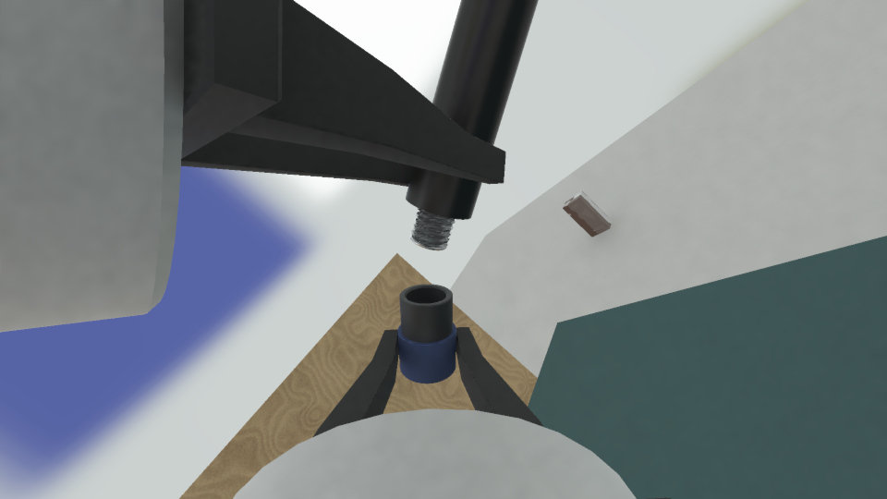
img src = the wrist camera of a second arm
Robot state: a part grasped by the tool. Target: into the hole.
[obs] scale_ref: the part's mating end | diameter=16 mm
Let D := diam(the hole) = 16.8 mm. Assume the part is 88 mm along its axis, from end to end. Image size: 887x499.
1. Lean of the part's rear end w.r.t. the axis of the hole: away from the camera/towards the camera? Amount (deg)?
5 deg towards
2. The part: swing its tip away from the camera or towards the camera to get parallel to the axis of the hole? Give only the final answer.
Towards
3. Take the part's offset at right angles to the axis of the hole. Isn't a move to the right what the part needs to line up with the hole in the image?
No
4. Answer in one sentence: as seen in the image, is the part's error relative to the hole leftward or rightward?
Its error is rightward.
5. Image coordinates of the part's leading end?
[428, 242]
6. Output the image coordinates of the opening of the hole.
[426, 293]
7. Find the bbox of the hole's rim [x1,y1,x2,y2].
[406, 286, 446, 302]
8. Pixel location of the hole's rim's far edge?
[426, 286]
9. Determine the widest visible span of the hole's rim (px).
40
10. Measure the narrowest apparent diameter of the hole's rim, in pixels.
17
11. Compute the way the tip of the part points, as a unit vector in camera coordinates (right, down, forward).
[-0.27, 0.89, 0.37]
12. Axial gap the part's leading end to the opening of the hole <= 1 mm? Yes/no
No
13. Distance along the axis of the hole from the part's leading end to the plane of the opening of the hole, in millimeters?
21.9 mm
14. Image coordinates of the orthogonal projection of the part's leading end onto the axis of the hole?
[424, 243]
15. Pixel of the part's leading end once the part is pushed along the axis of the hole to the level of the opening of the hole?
[429, 292]
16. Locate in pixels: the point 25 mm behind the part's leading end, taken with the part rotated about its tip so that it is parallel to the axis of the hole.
[426, 178]
